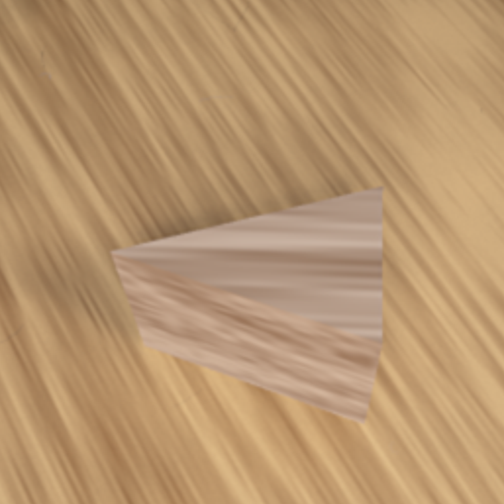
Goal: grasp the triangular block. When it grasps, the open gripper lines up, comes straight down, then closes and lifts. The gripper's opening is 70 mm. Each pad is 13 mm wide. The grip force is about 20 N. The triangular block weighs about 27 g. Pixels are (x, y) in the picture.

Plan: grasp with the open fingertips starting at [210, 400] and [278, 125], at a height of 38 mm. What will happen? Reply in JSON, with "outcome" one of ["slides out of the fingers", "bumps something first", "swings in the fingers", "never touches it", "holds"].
{"outcome": "holds"}
